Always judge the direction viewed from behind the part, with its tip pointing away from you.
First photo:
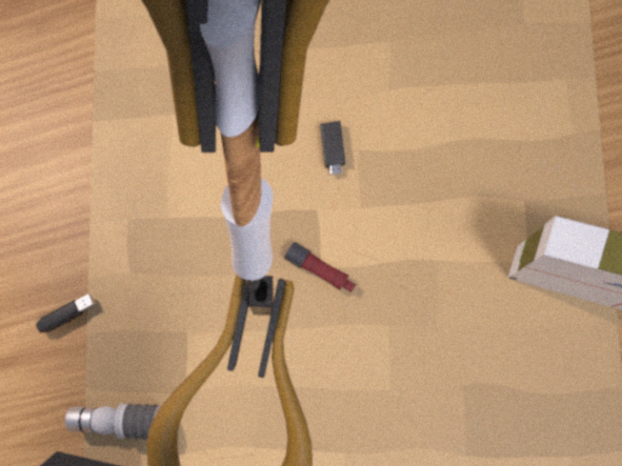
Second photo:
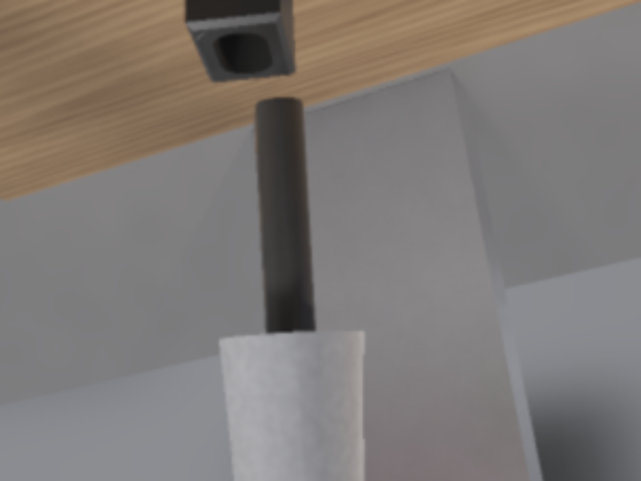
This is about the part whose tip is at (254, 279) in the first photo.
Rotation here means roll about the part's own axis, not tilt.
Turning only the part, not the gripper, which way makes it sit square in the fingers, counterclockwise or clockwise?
counterclockwise
